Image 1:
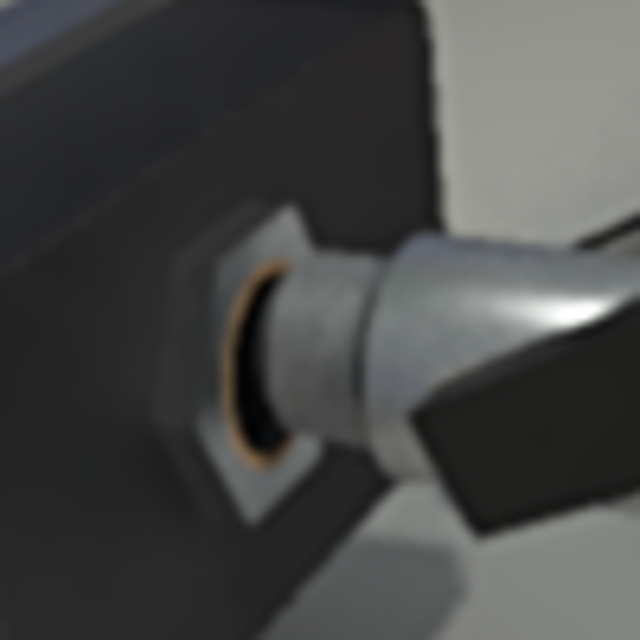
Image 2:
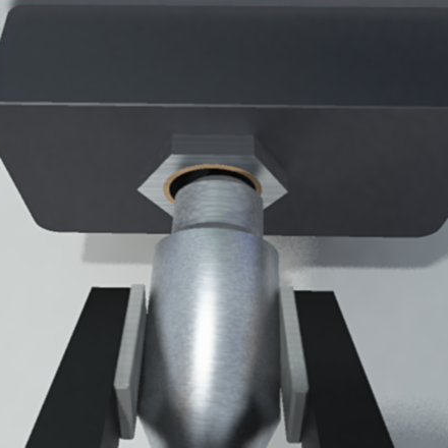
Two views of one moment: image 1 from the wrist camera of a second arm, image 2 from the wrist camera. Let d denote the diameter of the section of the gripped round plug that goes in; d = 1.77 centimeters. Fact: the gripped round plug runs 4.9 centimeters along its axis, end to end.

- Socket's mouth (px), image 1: [271, 365]
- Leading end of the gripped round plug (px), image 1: [287, 341]
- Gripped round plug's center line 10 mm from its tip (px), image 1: [381, 353]
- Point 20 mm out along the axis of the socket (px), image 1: [464, 386]
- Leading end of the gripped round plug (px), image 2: [219, 191]
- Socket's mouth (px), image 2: [212, 190]
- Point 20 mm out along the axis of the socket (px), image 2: [211, 283]
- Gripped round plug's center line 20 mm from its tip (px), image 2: [214, 286]
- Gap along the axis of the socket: 1.3 mm
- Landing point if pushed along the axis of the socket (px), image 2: [219, 185]
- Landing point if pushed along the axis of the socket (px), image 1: [275, 340]
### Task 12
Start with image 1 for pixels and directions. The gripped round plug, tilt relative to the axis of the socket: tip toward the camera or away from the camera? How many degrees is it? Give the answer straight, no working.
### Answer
Away, 2°
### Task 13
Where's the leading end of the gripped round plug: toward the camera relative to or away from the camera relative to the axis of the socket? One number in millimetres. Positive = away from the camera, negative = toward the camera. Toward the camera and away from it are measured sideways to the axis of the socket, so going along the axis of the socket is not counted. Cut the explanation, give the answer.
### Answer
0.5
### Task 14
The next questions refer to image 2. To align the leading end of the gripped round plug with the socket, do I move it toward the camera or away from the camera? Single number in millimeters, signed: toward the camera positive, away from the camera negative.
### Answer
-2.1
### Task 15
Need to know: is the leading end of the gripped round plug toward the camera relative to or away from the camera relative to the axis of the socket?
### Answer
Toward
